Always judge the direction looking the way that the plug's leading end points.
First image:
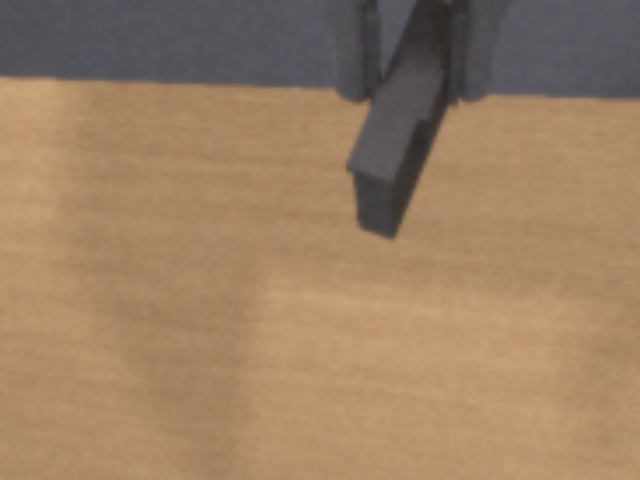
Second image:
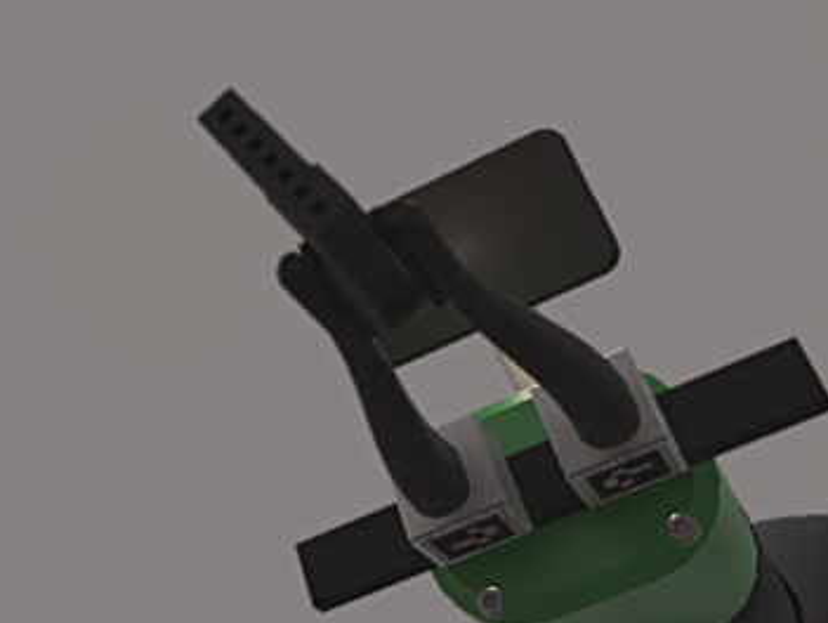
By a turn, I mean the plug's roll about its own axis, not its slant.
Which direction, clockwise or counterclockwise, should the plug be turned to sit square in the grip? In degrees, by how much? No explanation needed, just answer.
counterclockwise, 21°
